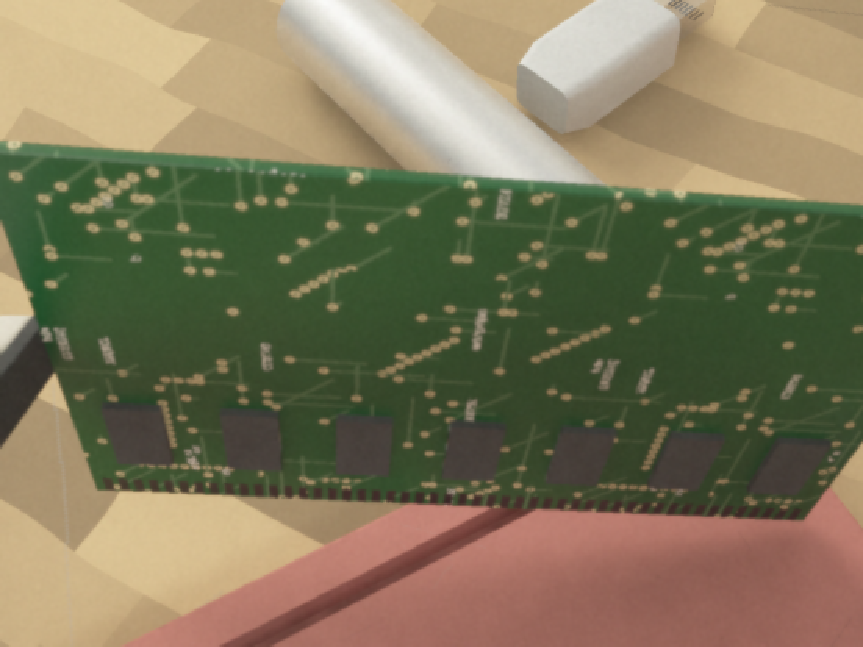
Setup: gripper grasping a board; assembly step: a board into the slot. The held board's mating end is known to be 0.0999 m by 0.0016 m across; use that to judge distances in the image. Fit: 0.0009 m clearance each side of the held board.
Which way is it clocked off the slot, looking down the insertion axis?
Clockwise

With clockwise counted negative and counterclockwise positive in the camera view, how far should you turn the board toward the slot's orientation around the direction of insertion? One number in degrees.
+28°

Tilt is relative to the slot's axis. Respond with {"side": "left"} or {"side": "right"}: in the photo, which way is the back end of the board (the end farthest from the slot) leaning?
{"side": "right"}

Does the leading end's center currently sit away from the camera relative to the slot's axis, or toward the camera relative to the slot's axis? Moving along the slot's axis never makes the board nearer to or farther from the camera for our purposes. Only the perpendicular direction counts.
away

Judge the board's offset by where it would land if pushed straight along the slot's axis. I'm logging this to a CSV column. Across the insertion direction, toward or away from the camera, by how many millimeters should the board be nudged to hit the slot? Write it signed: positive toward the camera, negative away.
6

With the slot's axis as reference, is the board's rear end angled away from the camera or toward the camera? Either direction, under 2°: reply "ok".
ok
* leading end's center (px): [461, 501]
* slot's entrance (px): [400, 567]
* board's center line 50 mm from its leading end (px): [504, 288]
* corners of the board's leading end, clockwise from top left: [119, 481], [783, 511], [785, 521], [117, 491]
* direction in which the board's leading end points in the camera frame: [-0.12, 0.62, 0.78]
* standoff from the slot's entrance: 7 mm
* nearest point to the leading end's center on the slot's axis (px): [396, 547]
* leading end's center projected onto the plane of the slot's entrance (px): [462, 522]
